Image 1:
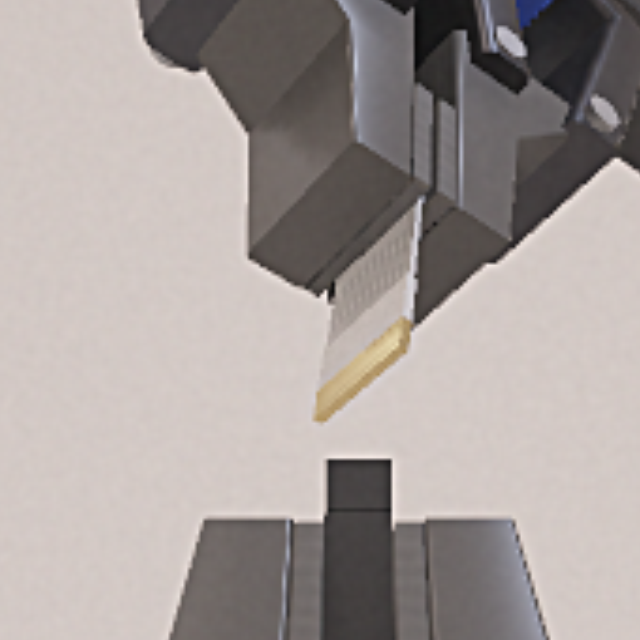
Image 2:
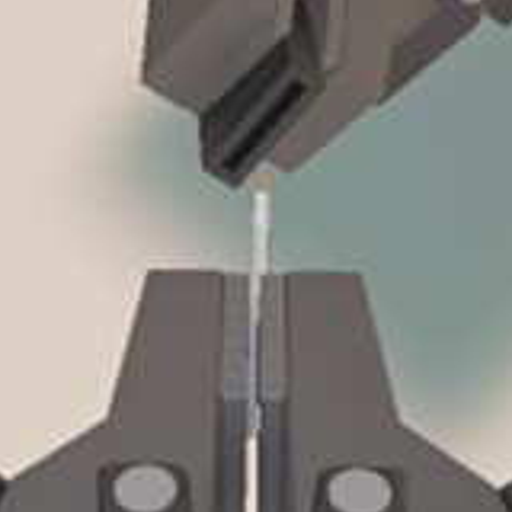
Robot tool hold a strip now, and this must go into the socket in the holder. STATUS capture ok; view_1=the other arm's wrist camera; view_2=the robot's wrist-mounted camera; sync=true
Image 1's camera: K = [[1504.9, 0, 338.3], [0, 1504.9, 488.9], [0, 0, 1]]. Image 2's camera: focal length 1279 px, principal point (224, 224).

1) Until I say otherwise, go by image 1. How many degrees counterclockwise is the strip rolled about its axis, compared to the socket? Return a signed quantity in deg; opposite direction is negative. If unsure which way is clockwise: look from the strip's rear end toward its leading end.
37
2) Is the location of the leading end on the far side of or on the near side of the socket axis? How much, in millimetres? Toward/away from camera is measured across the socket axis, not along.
Far side, 2 mm
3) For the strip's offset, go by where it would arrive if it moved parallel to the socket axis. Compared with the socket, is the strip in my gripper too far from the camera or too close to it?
It's too far from the camera.
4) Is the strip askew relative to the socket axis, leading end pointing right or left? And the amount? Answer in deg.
Left, 6 deg
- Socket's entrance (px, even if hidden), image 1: (358, 522)
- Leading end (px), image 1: (359, 386)
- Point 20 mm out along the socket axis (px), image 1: (358, 353)
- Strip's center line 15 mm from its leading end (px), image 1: (373, 282)
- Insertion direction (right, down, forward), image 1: [-0.01, 0.80, -0.60]
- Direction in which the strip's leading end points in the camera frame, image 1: [-0.10, 0.76, -0.65]
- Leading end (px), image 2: (262, 225)
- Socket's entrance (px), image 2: (263, 128)
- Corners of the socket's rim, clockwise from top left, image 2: (294, 80), (307, 89), (233, 174), (220, 166)
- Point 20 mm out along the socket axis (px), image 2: (277, 221)
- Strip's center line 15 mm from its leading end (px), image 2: (257, 308)
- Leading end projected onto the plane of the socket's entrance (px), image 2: (250, 142)
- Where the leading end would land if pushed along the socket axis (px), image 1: (359, 538)
